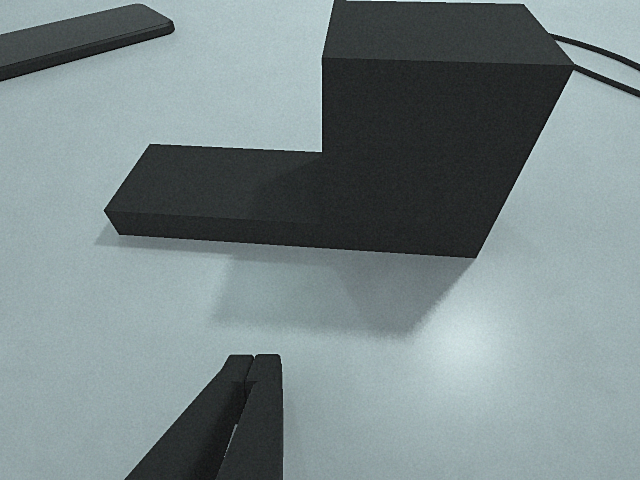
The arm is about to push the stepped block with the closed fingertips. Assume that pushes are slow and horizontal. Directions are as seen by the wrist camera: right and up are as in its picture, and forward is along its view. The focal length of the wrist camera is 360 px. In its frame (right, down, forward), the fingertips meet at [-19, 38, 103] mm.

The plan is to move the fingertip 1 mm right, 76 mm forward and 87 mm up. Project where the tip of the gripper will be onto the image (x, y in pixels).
[283, 142]

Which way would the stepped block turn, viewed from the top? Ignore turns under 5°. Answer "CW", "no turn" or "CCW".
CW

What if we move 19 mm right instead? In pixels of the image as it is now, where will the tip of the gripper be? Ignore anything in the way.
[323, 373]

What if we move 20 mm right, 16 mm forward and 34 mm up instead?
[323, 253]

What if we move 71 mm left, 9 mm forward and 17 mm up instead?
[32, 308]
